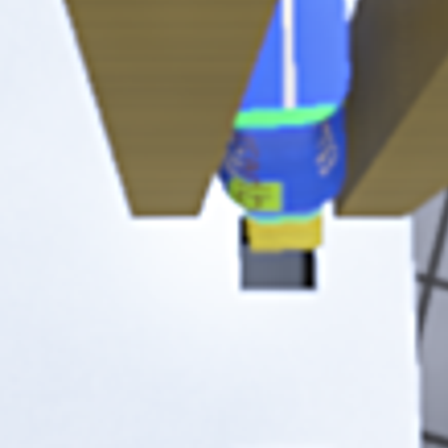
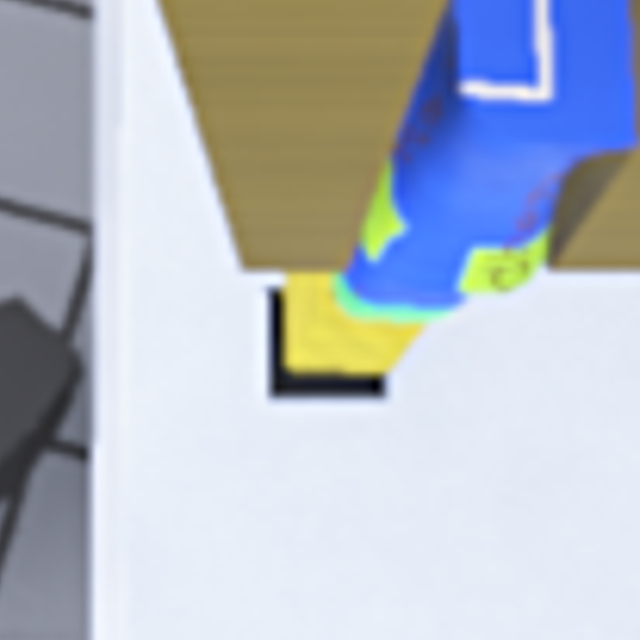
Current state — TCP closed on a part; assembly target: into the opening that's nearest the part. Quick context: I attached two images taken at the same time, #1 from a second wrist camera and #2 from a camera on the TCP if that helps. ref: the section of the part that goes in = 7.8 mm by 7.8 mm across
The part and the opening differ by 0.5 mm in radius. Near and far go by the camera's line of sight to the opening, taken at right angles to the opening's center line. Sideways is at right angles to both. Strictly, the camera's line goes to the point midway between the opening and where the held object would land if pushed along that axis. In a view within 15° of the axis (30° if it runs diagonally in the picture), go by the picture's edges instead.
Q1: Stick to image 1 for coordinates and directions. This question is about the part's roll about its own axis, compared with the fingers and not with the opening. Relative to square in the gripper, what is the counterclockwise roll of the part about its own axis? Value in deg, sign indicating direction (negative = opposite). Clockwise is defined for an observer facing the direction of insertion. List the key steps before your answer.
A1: Across its leading end, its midline runs from (251,218) to (322,214)
Square in the fingers, that would run from (251,218) to (322,214)
So it's rolled about 0°
=> 0

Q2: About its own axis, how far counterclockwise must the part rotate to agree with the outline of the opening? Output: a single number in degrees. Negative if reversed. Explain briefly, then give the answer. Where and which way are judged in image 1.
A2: Across its leading end, its midline runs from (251,218) to (322,214)
Matched to the opening, that would run from (251,218) to (322,214)
So it's rolled about 0°
=> 0

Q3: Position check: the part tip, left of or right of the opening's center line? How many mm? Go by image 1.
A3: left, 0.7 mm

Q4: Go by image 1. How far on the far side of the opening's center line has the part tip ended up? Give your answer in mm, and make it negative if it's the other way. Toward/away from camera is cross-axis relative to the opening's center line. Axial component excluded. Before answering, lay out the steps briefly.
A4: Image 1: leading end at (286,216), opening at (277,252)
Image 2: leading end at (336,321), opening at (327,341)
Let g be the gap along the axis, d the offset away from image 1's camera, and s the offset to the right in image 1
s ≈ -0.7 mm
In image 1 it looks 4.0 mm out along the axis: 0.33 g + 0.94 d + 0.01 s = 4.0
In image 2 it looks 1.5 mm out along the axis: 0.37 g - 0.91 d + 0.2 s = 1.5
Solving: g = 8.0 mm, d = 1.5 mm
=> 1.5

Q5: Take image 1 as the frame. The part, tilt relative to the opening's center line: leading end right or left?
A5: right

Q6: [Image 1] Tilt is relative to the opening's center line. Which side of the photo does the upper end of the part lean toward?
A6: The left.
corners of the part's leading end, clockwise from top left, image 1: (250,184), (321,180), (323,248), (251,252)
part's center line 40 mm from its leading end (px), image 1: (276,61)
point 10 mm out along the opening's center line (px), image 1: (290,224)
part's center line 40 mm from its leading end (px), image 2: (508,62)
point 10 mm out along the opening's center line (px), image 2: (337,291)
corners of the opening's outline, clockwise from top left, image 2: (267,286), (384,286), (387,397), (269,397)
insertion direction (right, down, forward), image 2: [0.00, 0.24, 0.97]
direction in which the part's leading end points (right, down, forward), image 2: [-0.16, 0.23, 0.96]
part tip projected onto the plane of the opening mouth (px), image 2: (327,361)
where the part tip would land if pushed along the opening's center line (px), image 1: (276,239)
